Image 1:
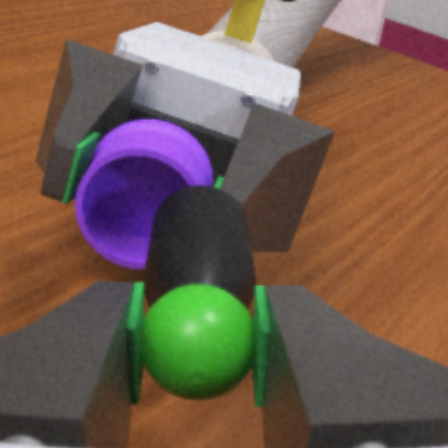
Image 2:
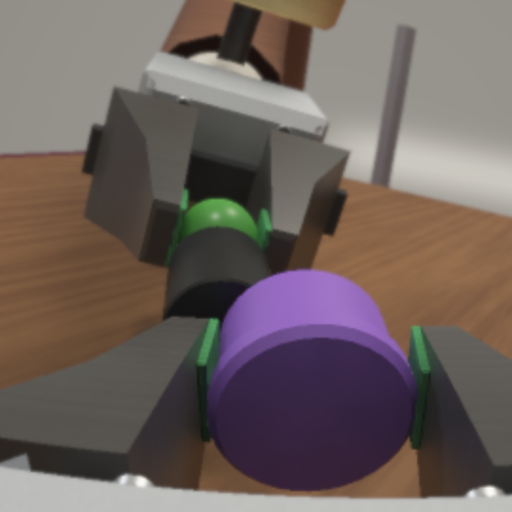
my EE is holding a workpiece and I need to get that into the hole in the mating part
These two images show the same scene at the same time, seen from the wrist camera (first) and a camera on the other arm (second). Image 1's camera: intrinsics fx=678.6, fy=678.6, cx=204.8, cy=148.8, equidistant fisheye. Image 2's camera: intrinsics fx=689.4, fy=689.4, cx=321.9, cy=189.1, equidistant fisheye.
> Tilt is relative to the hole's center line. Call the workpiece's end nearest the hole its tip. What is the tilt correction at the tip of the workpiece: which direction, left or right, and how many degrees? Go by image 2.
Left, 3°
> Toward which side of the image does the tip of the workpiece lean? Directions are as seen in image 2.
Right
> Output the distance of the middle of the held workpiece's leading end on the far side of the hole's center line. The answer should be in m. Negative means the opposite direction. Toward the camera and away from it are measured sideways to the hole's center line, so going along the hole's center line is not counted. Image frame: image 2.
-0.0020
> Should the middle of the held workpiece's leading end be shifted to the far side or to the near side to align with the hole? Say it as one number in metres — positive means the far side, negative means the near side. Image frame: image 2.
0.0020
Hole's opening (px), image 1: (138, 210)
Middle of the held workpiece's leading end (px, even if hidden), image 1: (200, 229)
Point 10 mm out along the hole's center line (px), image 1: (132, 226)
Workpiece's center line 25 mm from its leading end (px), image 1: (199, 279)
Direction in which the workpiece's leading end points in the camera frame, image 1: [0.00, -0.31, 0.95]
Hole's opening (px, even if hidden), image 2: (303, 345)
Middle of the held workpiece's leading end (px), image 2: (221, 333)
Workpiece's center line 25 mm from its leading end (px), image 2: (218, 278)
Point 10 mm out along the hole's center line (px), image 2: (299, 319)
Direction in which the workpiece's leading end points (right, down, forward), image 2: [0.16, 0.31, -0.94]
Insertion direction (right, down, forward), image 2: [0.10, 0.32, -0.94]
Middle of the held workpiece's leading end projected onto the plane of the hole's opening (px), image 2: (221, 340)
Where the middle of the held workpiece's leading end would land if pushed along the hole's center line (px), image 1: (201, 224)
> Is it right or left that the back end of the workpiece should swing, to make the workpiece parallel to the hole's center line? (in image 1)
Left
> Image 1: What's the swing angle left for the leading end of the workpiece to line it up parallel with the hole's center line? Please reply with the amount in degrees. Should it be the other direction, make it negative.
-3
